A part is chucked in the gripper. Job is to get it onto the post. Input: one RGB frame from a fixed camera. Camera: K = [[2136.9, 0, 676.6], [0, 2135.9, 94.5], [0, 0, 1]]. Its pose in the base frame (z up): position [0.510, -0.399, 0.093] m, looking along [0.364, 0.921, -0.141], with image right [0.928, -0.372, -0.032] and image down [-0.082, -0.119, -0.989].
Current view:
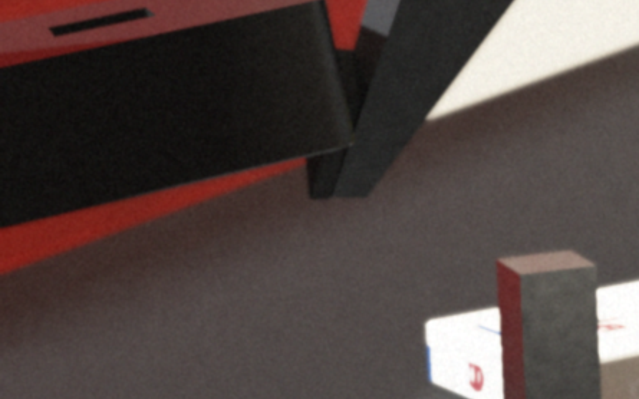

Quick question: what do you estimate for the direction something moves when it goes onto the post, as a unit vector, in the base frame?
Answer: [0.00, 0.00, -1.00]
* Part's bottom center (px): (132, 161)
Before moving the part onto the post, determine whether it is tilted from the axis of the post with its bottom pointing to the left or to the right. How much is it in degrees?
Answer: Right, 8°
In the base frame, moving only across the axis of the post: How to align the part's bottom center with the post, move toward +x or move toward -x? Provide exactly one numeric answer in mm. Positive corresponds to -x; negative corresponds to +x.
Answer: -43.1
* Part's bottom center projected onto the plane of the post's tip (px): (142, 308)
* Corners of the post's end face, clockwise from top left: (496, 259), (570, 250), (596, 265), (520, 274)
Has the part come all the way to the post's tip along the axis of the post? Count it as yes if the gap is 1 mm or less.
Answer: No
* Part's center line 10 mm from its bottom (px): (111, 65)
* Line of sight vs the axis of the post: 78°
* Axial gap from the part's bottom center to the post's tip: 15.2 mm
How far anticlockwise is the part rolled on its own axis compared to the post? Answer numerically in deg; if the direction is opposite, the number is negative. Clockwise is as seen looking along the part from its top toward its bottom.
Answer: -2
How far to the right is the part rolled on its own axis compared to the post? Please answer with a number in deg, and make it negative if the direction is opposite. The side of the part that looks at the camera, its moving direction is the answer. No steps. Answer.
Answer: -2
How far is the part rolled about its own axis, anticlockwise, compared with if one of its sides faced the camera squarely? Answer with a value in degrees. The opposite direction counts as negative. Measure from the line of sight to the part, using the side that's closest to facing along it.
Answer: 4
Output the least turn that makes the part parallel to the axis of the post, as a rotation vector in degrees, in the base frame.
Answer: [0, 8, 0]
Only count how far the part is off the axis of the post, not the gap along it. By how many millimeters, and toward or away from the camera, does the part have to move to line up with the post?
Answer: 9.4 mm away from the camera.
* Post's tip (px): (545, 262)
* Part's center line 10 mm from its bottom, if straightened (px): (126, 62)
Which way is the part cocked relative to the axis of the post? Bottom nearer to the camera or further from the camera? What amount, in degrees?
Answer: Further, 2°
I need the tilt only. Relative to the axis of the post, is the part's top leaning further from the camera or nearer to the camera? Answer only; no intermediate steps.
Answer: Nearer
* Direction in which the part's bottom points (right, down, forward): [0.17, 0.97, 0.19]
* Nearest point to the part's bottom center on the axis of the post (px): (540, 124)
